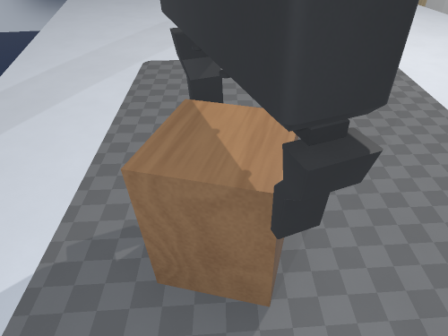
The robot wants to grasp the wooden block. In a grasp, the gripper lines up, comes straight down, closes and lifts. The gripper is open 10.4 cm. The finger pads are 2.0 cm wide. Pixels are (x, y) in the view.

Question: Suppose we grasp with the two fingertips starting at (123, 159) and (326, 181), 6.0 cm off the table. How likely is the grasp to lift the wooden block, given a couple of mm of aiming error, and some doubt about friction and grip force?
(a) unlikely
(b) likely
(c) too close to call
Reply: b
